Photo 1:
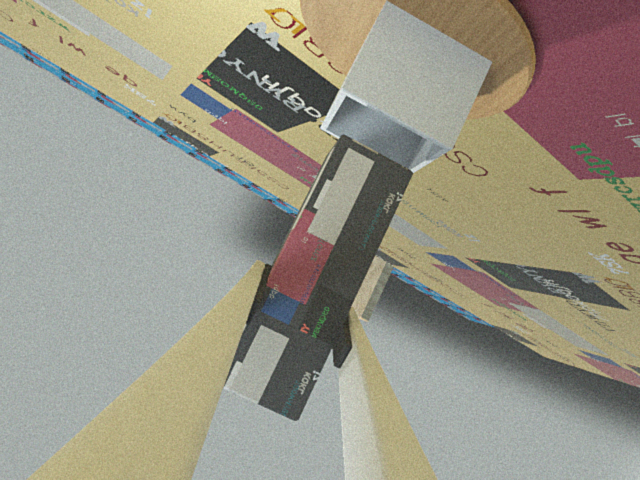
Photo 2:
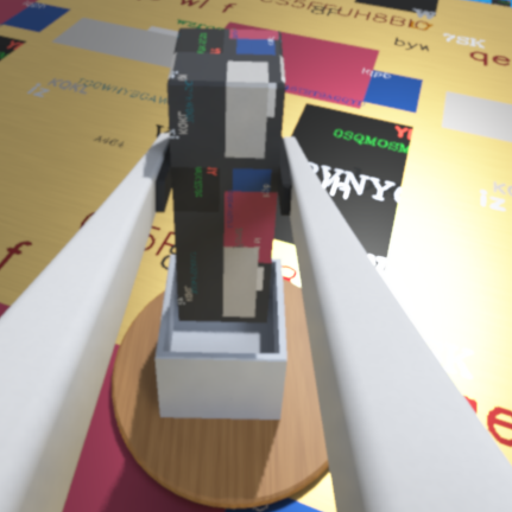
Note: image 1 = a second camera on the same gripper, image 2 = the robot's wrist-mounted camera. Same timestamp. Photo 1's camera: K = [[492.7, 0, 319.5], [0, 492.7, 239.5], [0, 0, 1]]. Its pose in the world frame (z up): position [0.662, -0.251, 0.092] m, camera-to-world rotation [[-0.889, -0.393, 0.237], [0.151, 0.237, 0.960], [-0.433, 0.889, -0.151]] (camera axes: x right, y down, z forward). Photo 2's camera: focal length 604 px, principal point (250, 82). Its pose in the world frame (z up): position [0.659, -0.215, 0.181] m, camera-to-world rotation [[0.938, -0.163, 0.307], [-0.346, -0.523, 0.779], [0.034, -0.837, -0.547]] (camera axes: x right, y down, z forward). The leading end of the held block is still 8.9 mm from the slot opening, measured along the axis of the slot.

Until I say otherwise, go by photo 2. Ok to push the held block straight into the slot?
Yes. It's lined up and straight, so guide it straight in.
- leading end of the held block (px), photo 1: (368, 161)
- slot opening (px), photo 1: (379, 138)
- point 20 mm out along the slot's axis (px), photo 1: (351, 195)
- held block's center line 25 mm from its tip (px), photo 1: (332, 235)
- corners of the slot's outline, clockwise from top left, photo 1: (346, 95), (443, 148), (405, 172), (325, 129)
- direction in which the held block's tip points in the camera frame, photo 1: [0.43, -0.89, 0.15]
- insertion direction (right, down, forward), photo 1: [0.43, -0.89, 0.15]
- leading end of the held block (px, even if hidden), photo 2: (224, 287)
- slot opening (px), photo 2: (223, 303)
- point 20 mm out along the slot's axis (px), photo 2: (224, 255)
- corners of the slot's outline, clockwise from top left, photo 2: (175, 259), (276, 261), (279, 354), (163, 351)
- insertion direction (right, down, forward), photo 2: [-0.03, 0.84, 0.55]
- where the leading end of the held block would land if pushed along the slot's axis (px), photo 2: (224, 307)
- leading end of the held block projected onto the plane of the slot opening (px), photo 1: (380, 136)
